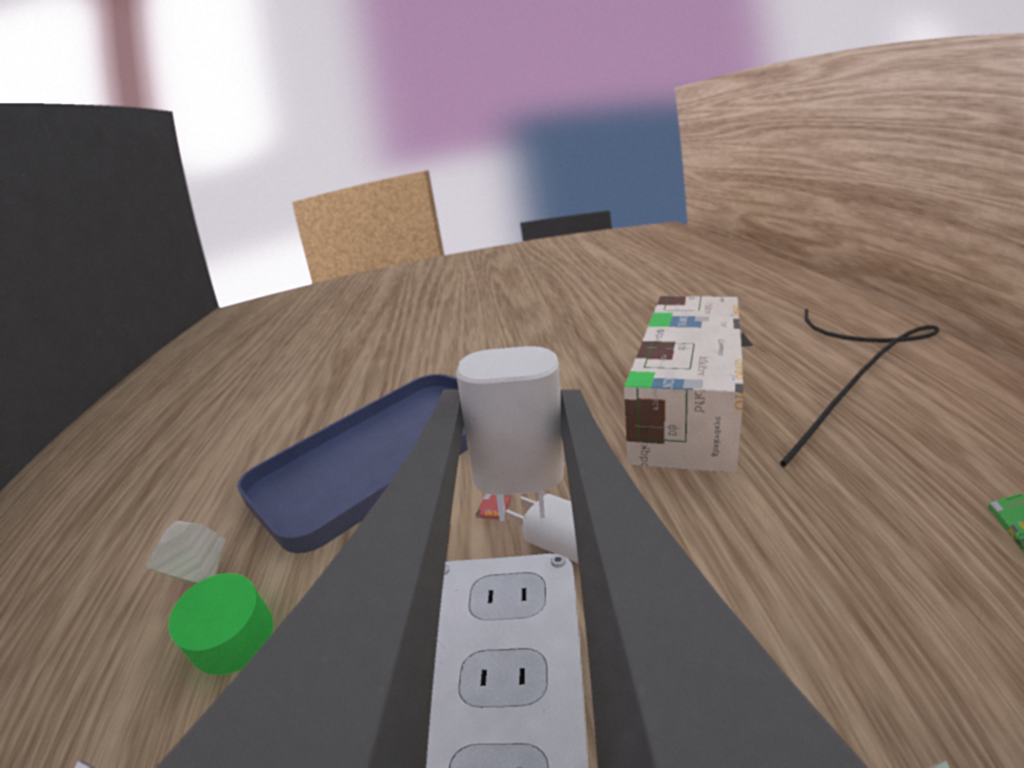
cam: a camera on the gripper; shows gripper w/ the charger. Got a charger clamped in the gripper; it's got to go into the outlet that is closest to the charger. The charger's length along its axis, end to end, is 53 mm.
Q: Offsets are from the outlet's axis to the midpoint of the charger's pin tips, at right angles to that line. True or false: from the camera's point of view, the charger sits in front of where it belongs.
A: True
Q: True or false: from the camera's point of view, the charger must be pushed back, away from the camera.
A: True
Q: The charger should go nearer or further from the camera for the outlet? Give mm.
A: Further, 3.8 mm.
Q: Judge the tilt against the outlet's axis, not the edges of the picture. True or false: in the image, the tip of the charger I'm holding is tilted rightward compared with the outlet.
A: False
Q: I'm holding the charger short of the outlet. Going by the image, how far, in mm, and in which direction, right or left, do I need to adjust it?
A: 11.0 mm, left
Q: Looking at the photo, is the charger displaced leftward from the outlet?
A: No
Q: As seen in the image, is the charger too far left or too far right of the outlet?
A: Too far right
